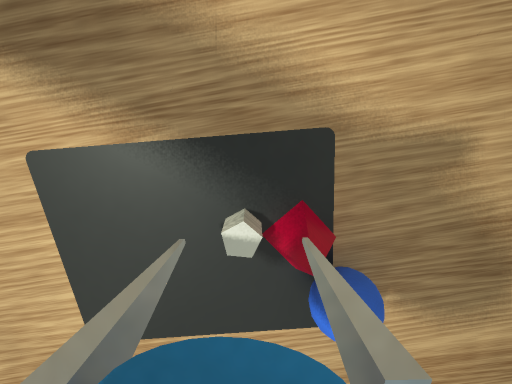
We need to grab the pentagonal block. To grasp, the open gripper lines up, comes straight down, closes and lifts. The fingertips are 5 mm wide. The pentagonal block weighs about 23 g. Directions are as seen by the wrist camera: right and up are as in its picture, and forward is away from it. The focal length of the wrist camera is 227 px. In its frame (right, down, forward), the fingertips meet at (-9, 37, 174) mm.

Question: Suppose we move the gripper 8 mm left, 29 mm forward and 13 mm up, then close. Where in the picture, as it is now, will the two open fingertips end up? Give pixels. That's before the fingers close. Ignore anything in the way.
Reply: (186, 219) and (286, 218)

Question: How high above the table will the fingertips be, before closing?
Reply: 16 mm

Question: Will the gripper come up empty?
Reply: Yes
